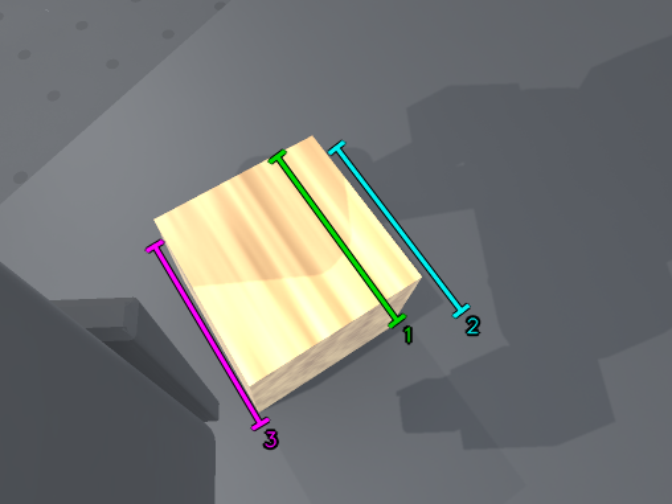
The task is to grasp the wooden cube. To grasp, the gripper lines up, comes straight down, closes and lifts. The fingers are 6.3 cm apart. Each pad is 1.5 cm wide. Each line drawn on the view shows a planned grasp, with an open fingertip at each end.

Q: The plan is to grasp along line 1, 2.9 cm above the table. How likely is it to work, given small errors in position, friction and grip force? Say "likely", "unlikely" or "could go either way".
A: likely
